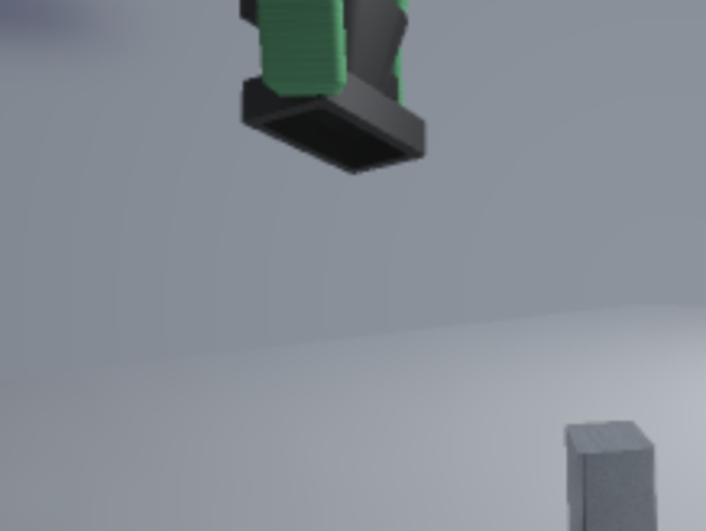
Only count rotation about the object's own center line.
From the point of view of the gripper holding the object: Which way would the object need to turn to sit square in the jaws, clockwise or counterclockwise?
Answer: counterclockwise
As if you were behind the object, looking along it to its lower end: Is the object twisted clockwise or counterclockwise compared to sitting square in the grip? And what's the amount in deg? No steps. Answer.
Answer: 23° clockwise
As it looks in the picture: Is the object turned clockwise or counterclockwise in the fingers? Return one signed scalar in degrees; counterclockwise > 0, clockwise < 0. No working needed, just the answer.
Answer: 23
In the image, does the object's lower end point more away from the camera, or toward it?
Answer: toward
